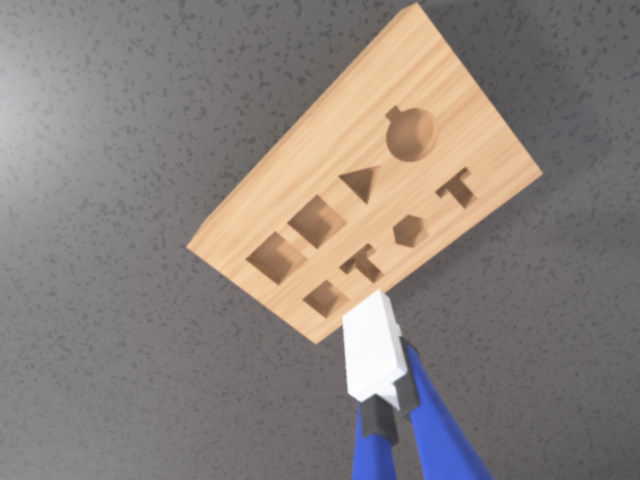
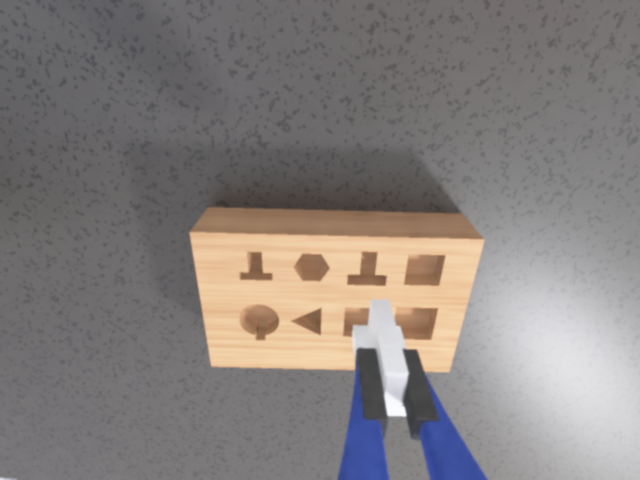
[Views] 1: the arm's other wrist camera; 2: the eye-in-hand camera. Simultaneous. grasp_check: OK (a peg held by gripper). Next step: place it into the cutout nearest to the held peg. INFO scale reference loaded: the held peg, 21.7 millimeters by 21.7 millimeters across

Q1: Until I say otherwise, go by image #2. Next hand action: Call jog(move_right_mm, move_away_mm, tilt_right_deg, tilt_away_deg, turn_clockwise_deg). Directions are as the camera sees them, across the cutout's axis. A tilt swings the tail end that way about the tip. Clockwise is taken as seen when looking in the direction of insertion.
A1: jog(0.2, 0.2, 0, 0, 0)
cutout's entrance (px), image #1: (366, 267)
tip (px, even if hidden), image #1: (376, 315)
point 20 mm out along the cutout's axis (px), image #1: (370, 288)
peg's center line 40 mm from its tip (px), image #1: (390, 388)
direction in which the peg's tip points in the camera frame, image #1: [0.01, -0.47, 0.88]
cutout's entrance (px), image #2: (368, 269)
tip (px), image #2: (377, 317)
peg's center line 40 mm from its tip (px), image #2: (391, 390)
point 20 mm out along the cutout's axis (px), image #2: (372, 290)
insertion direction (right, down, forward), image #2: [0.01, -0.47, 0.88]
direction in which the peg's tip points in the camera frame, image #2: [0.01, -0.47, 0.88]
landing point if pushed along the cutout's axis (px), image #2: (367, 268)
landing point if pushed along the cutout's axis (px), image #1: (366, 267)
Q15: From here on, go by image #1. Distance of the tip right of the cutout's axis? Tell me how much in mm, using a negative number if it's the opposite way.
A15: 0.3
